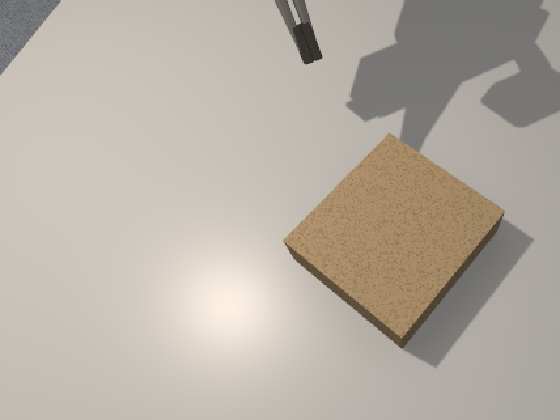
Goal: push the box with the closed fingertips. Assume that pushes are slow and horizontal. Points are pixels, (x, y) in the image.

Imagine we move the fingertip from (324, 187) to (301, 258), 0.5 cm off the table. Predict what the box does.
It slides, and turns counterclockwise by about 10° (seen from above).
